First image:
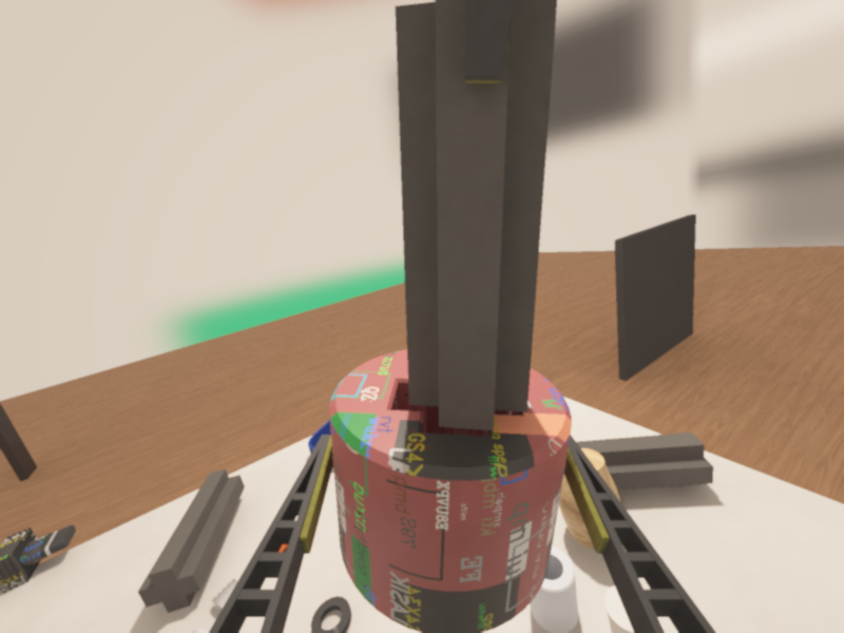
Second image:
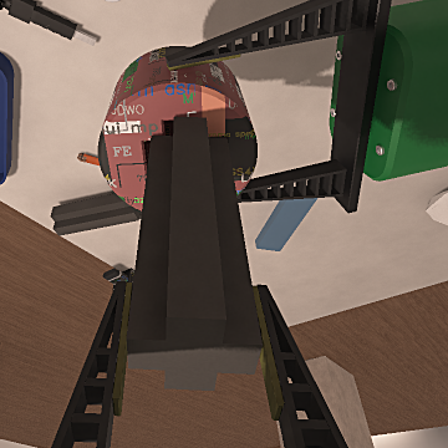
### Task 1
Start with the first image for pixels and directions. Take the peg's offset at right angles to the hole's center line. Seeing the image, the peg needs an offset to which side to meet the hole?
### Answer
The left
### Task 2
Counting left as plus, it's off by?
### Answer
-4.1 mm
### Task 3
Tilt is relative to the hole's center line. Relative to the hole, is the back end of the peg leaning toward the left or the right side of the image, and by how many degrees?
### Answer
Toward the left side, 2 degrees
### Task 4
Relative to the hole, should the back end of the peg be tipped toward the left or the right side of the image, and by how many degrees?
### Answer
Toward the right side, 2 degrees
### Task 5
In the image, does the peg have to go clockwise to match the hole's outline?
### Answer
No.
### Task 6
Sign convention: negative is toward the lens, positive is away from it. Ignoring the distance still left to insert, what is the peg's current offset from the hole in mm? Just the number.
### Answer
-1.1
